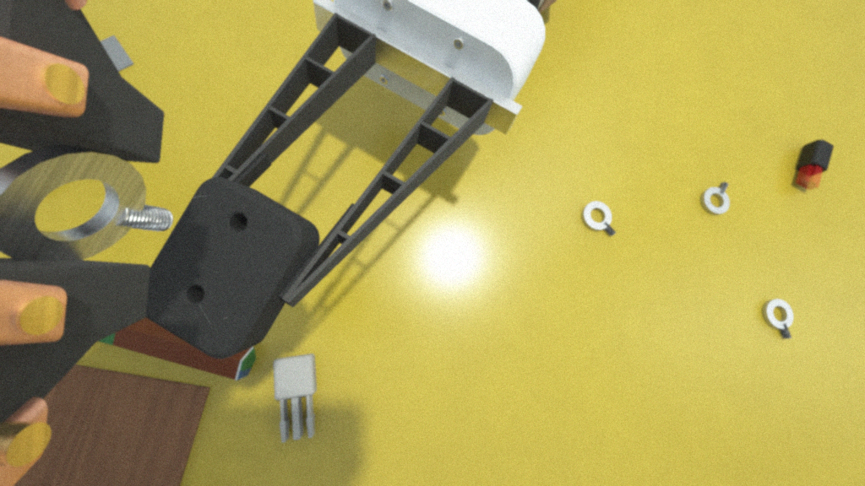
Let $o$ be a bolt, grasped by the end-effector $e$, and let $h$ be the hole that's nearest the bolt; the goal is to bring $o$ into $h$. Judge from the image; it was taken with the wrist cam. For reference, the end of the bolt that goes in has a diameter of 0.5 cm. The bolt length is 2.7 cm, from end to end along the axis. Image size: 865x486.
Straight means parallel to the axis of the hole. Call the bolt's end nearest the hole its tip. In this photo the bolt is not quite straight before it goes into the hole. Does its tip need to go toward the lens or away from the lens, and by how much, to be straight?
Away from the lens, 2°
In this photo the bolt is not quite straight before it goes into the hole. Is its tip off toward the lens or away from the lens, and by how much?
Toward the lens, 2°
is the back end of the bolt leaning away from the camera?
yes
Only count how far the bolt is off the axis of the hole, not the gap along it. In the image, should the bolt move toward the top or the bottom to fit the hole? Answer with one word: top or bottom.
top
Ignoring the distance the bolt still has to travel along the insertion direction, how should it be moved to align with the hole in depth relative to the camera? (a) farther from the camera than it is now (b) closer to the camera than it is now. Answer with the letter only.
a
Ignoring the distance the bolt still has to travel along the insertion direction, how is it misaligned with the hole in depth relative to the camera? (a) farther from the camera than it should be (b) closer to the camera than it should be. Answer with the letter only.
b
